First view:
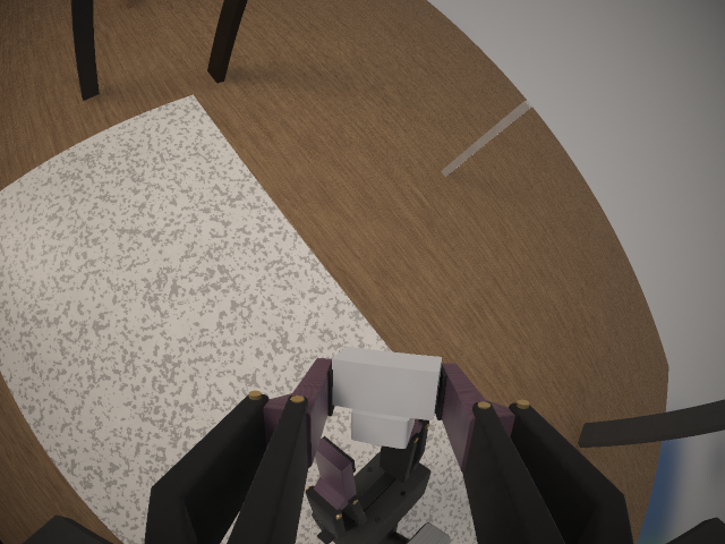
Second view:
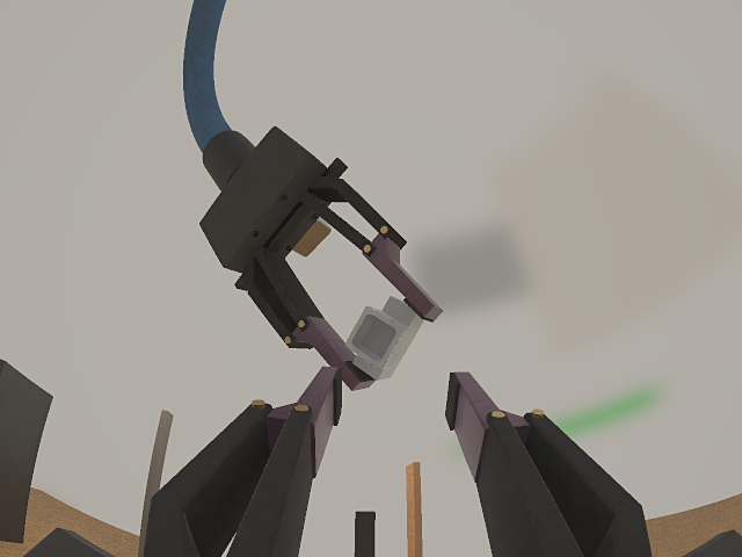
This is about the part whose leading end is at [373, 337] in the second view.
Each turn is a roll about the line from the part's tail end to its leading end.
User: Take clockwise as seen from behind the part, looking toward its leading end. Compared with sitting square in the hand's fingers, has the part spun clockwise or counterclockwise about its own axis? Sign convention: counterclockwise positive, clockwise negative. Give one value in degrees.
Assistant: -14
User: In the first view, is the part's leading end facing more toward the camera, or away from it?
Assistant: away
